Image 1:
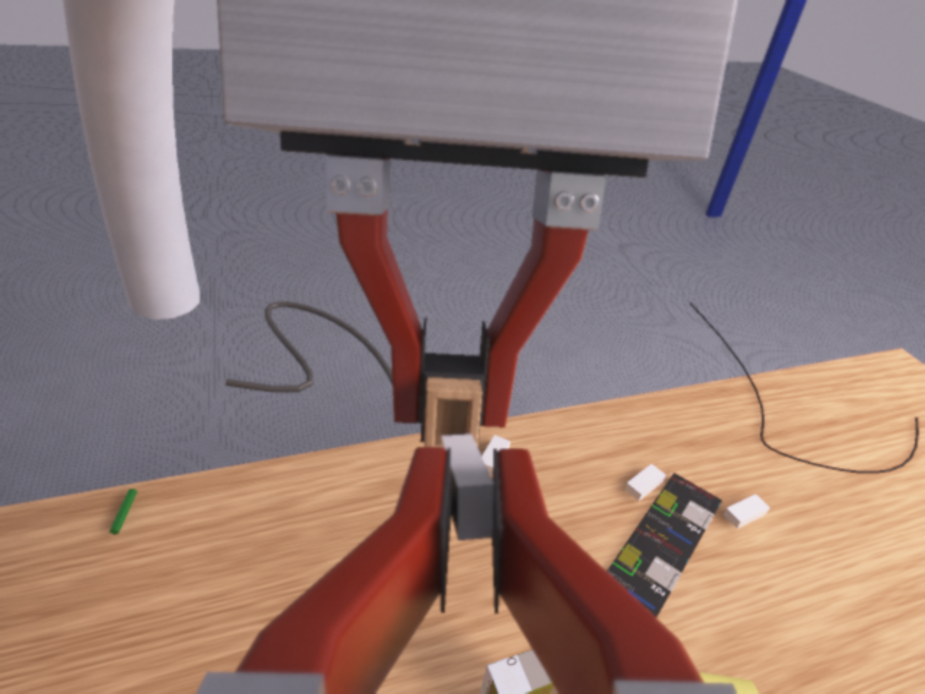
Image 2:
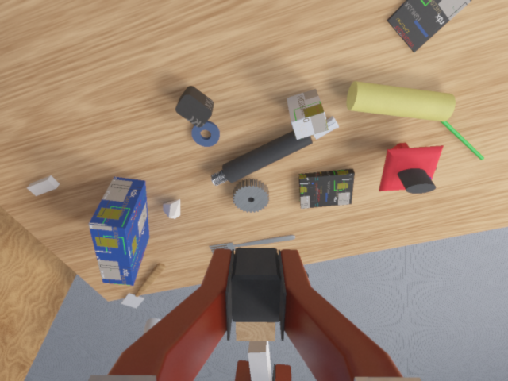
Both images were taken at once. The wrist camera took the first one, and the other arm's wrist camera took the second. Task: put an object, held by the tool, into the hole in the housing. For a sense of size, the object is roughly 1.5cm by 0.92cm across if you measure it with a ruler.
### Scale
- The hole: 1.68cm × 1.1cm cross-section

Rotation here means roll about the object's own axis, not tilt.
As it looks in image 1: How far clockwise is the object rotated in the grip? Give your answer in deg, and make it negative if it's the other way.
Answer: -1
